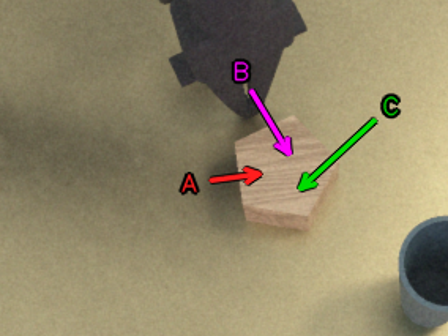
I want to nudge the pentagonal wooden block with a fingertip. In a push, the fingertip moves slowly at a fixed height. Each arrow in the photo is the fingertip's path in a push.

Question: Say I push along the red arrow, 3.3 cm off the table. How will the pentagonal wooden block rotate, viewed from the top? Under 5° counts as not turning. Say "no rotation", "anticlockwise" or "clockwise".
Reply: no rotation
